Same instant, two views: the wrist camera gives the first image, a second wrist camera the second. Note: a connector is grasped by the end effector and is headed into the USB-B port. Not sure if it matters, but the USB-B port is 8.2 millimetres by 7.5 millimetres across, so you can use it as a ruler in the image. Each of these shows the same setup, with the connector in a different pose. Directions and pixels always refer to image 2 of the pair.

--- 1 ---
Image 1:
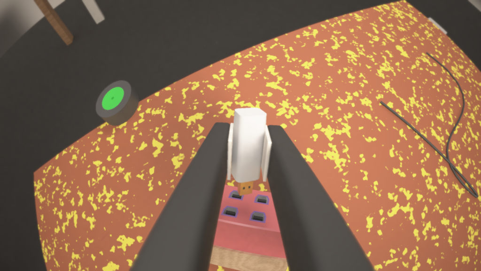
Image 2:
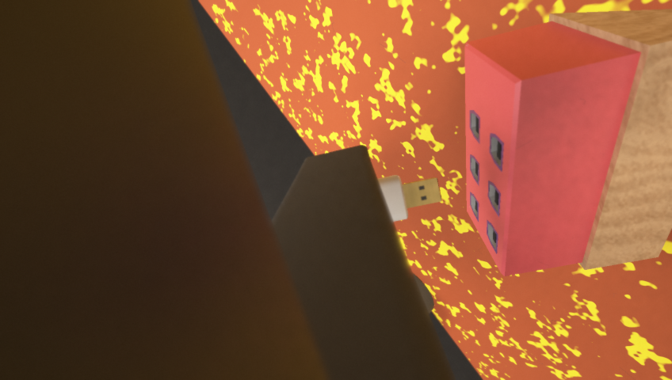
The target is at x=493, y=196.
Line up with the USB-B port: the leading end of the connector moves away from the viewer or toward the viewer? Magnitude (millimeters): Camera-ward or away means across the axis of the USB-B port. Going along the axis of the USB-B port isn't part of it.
4.3 mm away

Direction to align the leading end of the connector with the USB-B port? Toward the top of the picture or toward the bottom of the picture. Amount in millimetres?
6.6 mm down

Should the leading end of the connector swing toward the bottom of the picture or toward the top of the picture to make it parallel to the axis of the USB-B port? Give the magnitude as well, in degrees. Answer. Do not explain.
0.2 degrees up
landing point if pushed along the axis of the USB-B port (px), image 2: x=493, y=177

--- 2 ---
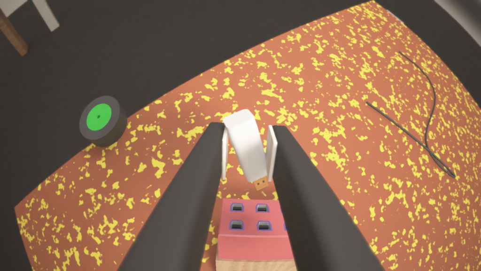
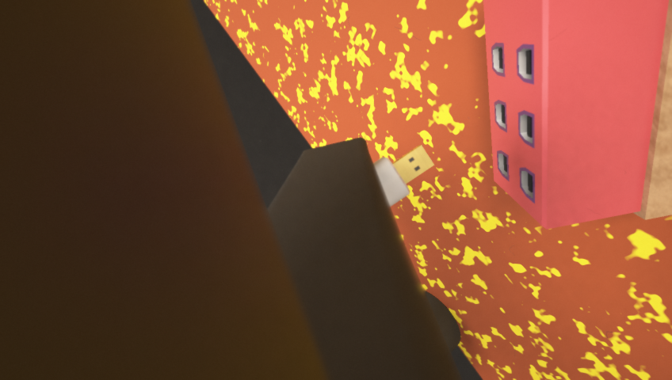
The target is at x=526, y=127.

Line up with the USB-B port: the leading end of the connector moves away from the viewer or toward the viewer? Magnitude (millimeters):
10.1 mm toward

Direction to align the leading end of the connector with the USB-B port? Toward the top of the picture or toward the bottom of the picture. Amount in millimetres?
1.4 mm up

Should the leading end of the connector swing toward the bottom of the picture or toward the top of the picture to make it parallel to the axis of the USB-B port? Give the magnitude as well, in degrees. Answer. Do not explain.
21.6 degrees down
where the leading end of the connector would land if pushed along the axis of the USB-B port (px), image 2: x=513, y=135

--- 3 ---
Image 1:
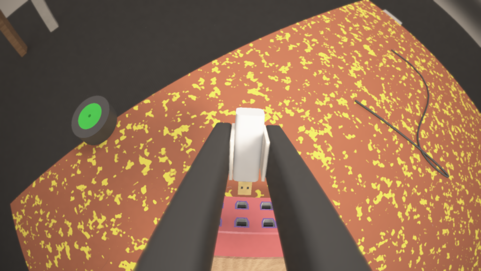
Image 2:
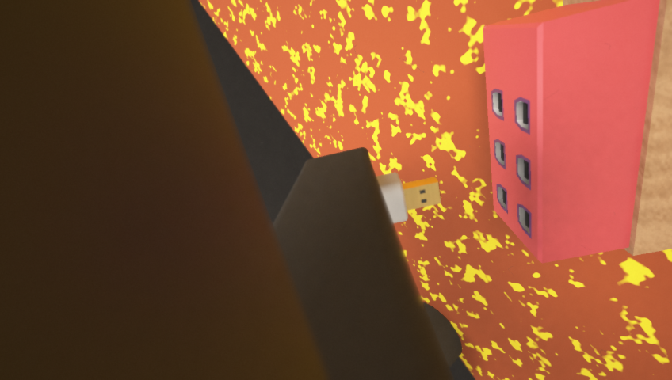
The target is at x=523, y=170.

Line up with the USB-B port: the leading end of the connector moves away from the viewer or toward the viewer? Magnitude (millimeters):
0.0 mm

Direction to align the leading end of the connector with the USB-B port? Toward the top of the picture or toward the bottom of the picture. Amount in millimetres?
0.0 mm

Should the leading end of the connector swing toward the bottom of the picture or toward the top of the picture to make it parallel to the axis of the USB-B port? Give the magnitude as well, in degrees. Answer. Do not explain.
0.0 degrees
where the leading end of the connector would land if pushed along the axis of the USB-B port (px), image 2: x=523, y=170
